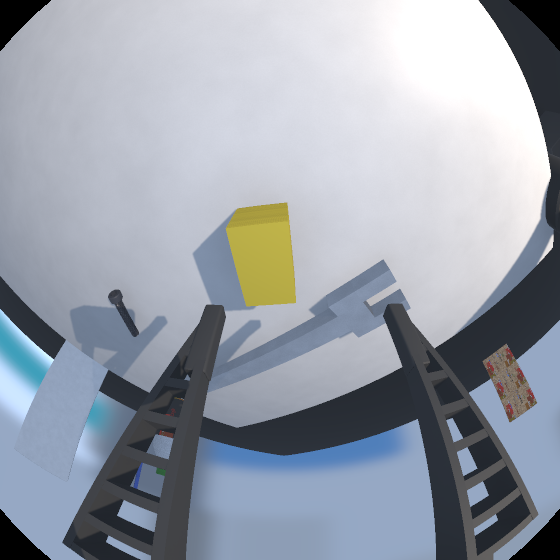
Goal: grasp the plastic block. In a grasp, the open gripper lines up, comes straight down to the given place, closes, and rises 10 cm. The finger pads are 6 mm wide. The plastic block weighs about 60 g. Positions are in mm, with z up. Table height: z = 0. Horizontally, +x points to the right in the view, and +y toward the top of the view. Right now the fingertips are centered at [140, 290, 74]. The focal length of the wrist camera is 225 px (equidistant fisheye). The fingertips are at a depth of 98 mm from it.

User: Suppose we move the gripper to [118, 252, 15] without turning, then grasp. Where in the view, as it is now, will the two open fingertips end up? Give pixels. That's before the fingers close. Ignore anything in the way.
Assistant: [221, 291] and [318, 291]

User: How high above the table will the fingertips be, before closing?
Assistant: 15 mm

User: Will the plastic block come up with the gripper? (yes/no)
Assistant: no

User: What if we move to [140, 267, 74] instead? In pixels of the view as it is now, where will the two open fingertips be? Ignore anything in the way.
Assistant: [232, 341] and [371, 339]

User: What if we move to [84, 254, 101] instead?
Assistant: [136, 383] and [265, 400]
